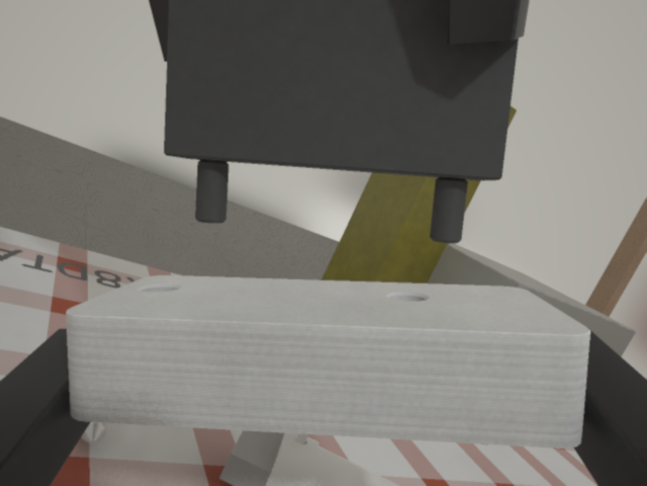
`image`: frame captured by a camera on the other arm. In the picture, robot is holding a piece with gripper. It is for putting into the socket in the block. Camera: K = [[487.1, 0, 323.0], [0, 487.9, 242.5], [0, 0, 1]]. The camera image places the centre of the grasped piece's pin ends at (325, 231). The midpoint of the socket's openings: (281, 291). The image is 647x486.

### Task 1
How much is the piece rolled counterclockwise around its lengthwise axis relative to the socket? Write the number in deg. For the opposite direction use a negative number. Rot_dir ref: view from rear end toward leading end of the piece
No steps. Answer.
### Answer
0
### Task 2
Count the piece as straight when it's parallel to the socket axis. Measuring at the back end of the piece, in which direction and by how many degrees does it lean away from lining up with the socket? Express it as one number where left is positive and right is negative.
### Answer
-3°
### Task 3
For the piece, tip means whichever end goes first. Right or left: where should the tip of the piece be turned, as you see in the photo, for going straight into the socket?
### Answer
right
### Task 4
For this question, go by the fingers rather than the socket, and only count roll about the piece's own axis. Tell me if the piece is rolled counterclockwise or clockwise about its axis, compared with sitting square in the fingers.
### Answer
counterclockwise
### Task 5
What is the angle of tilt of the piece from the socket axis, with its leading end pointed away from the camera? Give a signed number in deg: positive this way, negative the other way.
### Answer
0
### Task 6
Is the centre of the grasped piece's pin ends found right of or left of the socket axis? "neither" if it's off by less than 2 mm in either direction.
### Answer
right
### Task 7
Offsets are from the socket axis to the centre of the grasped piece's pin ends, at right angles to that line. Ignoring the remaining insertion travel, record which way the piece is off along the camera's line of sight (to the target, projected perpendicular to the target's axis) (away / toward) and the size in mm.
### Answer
Away, 6 mm
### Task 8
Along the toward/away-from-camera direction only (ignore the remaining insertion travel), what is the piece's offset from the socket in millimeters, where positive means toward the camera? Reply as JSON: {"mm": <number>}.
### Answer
{"mm": -6}
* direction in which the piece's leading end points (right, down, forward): [-0.08, 0.99, 0.12]
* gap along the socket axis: 10 mm
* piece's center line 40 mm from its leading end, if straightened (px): (329, 12)
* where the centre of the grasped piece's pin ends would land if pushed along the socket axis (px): (324, 285)
